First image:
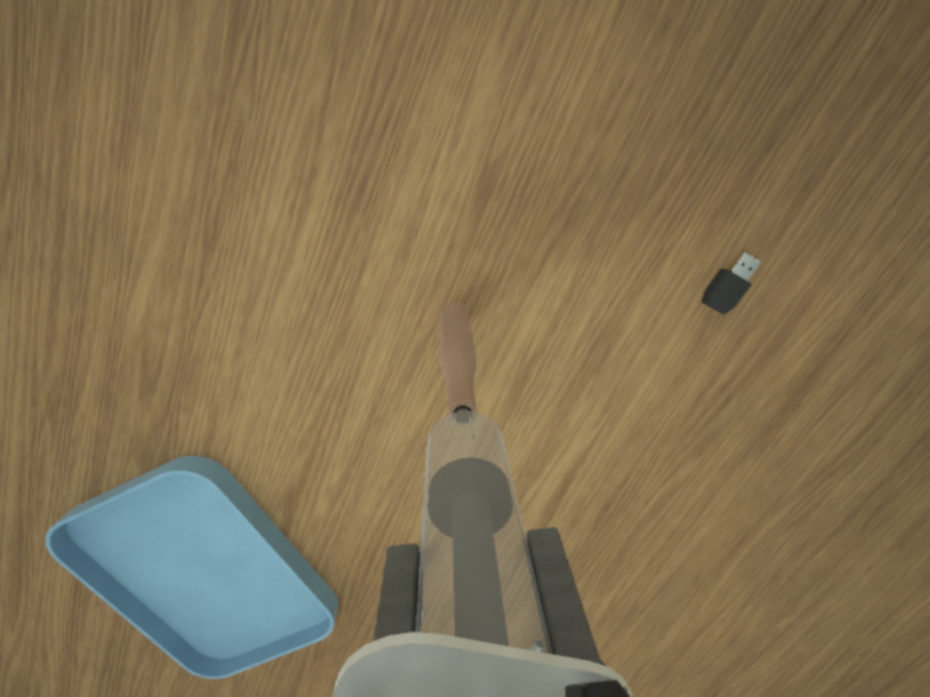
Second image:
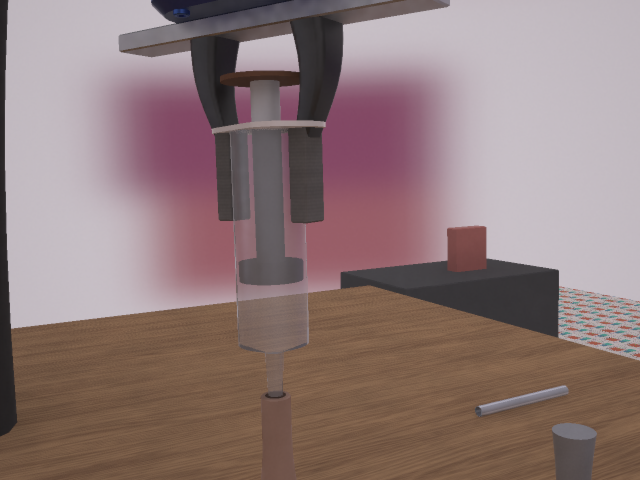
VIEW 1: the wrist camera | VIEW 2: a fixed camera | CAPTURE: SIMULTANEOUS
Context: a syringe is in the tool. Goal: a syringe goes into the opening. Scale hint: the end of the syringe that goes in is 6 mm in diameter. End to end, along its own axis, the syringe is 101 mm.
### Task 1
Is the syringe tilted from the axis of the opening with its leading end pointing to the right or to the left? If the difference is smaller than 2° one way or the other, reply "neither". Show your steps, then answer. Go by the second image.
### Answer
Leading end at (275, 394)
50 mm back along its center line: (270, 242)
If it were straight, that would be at (270, 242)
The difference has a component of 0.0 px to the left
At about 3.15 px/mm, that's 0.0 / 3.15 = 0.0 mm
Its back end leans asin(0.0 / 50) = 0° that way
=> neither

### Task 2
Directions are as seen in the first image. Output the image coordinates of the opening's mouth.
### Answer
(462, 414)

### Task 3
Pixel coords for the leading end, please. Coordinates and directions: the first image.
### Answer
(462, 414)

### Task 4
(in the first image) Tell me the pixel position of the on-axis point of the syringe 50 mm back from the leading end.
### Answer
(472, 527)

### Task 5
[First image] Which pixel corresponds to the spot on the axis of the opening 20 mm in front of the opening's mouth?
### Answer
(465, 449)

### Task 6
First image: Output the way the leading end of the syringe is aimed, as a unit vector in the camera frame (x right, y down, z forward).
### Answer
[-0.05, -0.37, 0.93]

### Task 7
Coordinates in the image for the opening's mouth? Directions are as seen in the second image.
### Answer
(275, 395)

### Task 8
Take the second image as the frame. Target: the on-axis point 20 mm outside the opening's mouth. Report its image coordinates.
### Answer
(273, 335)

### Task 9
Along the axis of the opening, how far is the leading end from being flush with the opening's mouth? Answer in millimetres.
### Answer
0.2 mm

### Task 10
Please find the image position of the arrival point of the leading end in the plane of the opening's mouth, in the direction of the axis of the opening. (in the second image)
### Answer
(275, 395)

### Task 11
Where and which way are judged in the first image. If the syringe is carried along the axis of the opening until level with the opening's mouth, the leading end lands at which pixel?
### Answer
(462, 414)
